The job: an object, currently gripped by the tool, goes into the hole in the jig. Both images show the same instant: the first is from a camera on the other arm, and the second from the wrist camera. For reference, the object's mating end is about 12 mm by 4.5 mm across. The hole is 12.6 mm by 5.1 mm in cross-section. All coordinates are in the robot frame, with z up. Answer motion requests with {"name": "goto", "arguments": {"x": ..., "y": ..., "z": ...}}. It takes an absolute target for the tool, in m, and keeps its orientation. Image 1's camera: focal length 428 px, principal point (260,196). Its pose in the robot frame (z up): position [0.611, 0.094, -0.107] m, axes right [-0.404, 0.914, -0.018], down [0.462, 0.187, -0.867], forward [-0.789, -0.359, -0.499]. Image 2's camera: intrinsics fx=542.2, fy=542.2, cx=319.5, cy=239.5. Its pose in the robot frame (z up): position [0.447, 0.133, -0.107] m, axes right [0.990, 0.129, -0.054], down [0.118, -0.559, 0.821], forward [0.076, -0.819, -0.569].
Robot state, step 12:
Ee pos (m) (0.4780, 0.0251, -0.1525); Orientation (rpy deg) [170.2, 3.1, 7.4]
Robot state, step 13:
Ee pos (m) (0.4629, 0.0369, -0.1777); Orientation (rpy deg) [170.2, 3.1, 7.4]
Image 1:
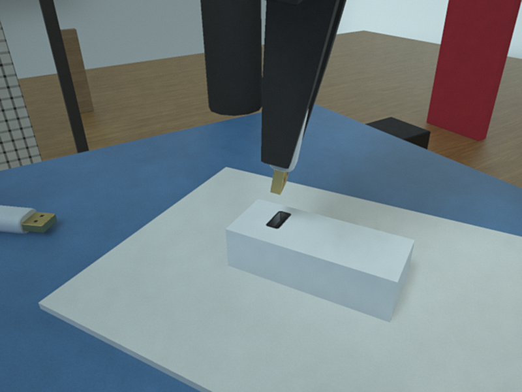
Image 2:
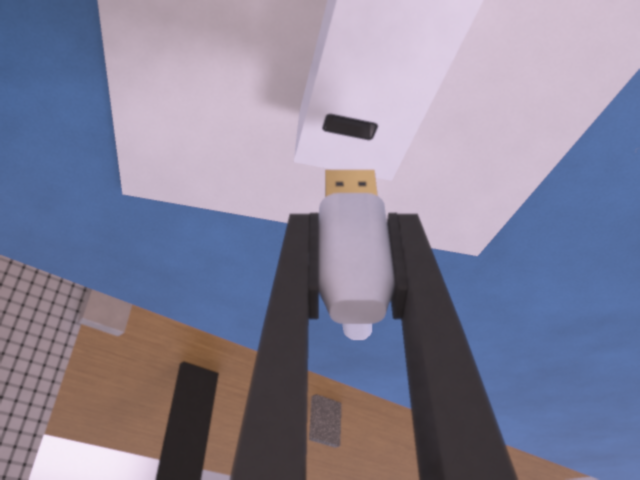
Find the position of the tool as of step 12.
(0.4780, 0.0251, -0.1525)
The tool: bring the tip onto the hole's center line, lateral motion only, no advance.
{"name": "goto", "arguments": {"x": 0.4626, "y": 0.0369, "z": -0.1777}}
